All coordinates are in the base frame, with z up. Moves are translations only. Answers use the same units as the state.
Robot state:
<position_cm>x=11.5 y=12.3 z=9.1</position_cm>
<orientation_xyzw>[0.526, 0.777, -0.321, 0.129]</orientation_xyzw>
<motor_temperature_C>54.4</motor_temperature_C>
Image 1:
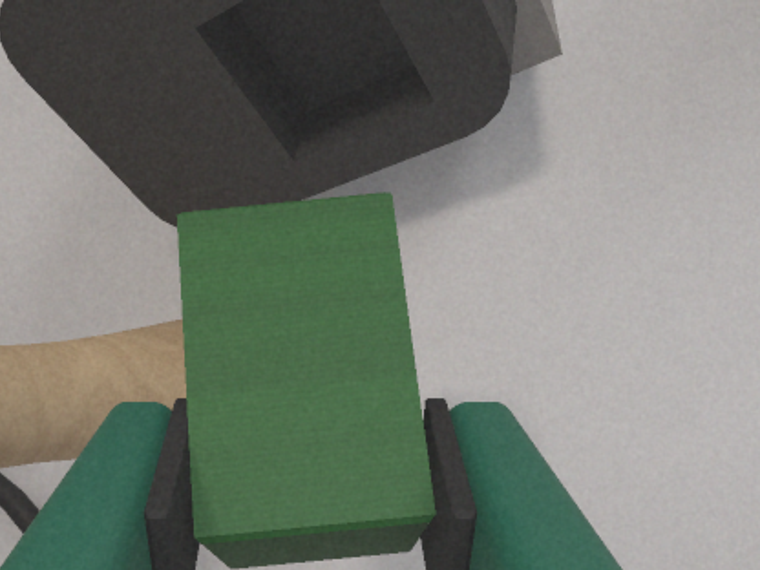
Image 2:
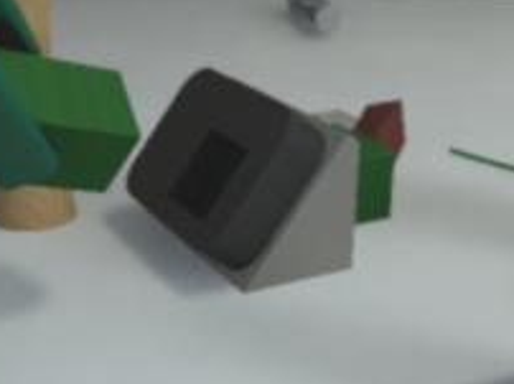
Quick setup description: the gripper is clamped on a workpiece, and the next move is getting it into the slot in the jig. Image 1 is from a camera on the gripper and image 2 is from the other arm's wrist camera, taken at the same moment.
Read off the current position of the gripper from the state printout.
x=11.5 y=12.3 z=9.1

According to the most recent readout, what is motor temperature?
54.4 C

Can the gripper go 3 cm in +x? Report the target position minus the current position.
x=3.0 y=0.0 z=0.0
